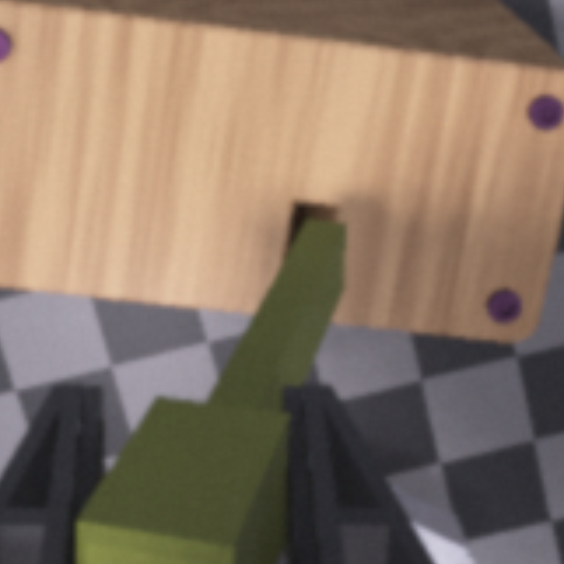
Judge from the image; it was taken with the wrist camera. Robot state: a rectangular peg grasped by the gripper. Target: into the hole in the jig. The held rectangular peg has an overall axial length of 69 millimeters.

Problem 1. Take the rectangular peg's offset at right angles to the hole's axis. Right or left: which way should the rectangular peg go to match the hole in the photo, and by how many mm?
Left, 1 mm
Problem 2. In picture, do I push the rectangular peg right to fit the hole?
No
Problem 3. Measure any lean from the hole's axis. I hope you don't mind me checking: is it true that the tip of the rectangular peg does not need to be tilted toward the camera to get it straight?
No
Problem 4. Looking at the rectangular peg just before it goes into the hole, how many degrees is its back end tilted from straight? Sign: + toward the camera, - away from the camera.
+7°
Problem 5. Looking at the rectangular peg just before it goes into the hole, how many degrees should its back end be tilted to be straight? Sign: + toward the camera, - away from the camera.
-7°
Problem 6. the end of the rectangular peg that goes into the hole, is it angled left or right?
right
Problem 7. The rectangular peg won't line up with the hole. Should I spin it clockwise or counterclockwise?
Spin it 8° clockwise.
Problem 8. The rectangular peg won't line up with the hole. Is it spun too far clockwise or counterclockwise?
It's spun 8° too far counterclockwise.
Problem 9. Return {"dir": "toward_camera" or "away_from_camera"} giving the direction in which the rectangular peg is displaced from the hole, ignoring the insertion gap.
{"dir": "toward_camera"}
